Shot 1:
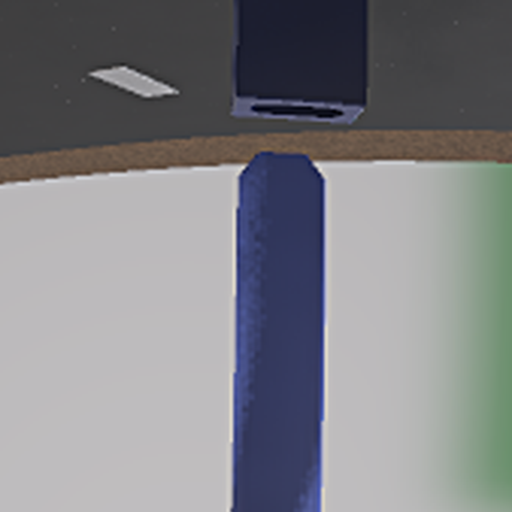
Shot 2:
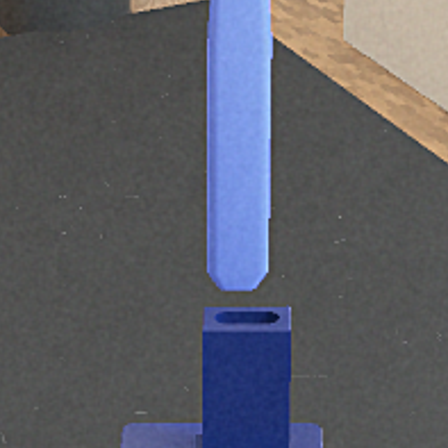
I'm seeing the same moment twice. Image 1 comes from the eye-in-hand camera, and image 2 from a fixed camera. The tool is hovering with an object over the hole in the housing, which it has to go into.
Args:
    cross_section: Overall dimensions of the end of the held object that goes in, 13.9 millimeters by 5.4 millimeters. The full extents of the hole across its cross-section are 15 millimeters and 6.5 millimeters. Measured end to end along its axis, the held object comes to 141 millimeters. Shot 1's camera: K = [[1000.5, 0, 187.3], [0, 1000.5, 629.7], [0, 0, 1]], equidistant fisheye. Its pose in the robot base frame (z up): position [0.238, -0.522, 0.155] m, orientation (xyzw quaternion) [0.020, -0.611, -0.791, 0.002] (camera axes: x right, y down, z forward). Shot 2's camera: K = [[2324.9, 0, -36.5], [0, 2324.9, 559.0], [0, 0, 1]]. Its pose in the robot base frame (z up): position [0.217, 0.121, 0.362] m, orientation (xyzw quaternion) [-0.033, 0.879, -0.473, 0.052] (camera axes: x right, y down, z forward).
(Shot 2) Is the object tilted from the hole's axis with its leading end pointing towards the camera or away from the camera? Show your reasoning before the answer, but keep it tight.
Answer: Leading end at (237, 287)
50 mm back along its center line: (239, 71)
If it were straight, that would be at (238, 81)
The difference has a component of 11.6 px away from the camera
At about 1.73 px/mm, that's 11.6 / 1.73 = 6.7 mm
Its rear end leans asin(6.7 / 50) = 8° that way, so its leading end points towards the camera
So: Towards
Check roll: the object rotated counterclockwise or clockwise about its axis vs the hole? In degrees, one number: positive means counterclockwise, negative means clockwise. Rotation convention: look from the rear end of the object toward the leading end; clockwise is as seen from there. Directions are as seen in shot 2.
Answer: +2
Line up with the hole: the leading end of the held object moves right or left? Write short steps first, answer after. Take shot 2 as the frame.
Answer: Leading end at (237, 287), hole at (246, 317)
Gap along the axis ≈ 7.8 mm
Pushed straight in, it lands at (237, 317)
Its miss has a component of 9.6 px left
Scale that way ≈ 4.35 px/mm
Offset = 9.6 / 4.35 = 2.2 mm
So: Right
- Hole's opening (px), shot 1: (296, 110)
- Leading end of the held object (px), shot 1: (281, 156)
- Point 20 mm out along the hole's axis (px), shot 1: (293, 230)
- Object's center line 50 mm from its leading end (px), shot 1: (277, 465)
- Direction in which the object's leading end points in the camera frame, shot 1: [0.02, -0.99, -0.12]
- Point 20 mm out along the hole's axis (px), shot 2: (247, 238)
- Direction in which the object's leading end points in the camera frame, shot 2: [0.04, 0.90, 0.43]
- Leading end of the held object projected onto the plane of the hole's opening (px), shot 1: (282, 110)
